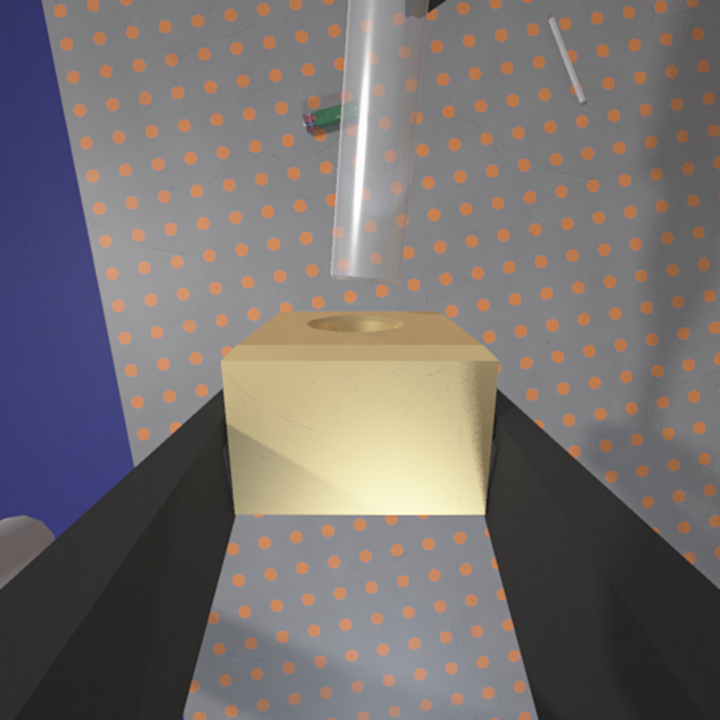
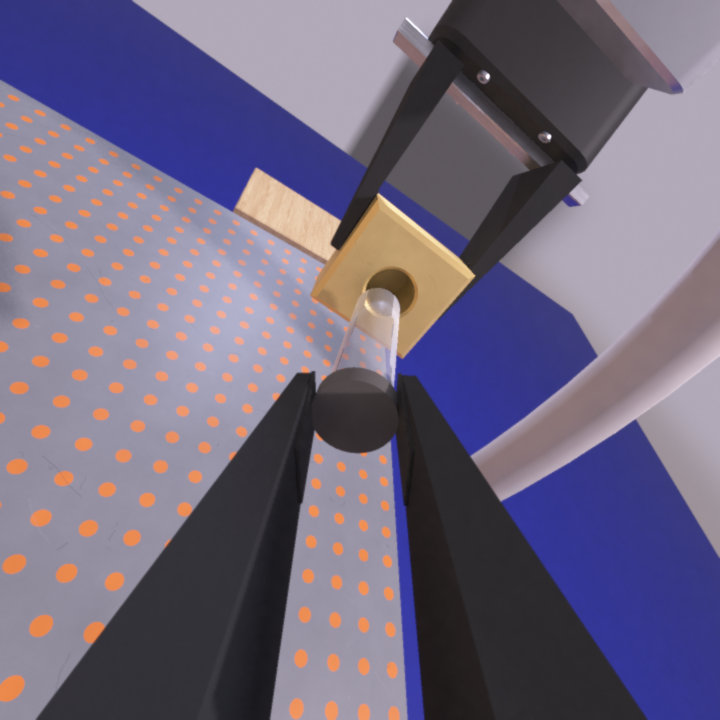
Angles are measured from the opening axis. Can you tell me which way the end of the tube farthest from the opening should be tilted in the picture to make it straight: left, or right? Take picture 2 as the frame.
Right
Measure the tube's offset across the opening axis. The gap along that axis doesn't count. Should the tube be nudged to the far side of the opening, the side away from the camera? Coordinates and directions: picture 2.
No
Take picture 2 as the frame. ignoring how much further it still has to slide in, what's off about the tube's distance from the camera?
it's too far
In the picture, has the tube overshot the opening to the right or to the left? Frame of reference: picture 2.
It has overshot to the left.
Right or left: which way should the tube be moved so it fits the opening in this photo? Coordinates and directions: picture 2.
right
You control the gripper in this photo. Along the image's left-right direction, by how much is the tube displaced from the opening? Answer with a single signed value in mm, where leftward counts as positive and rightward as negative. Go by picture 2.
+5.6 mm
